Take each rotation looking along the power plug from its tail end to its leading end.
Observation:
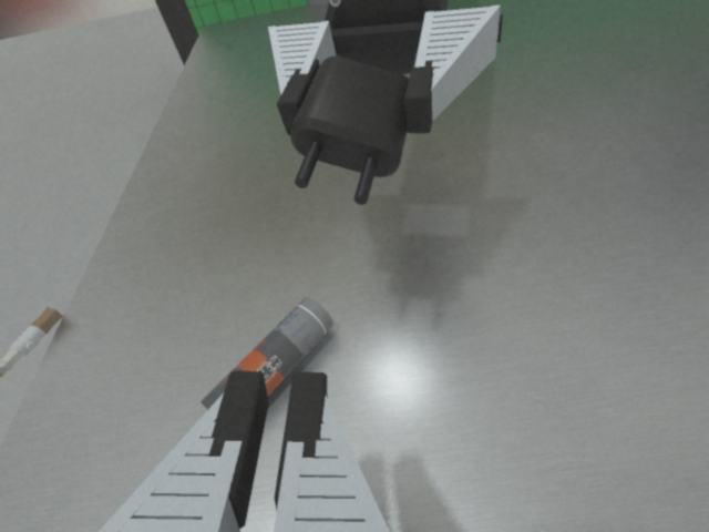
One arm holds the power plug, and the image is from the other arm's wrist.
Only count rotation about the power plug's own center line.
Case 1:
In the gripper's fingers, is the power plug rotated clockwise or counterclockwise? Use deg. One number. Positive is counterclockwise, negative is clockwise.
20
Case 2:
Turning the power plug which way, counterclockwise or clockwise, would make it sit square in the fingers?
clockwise
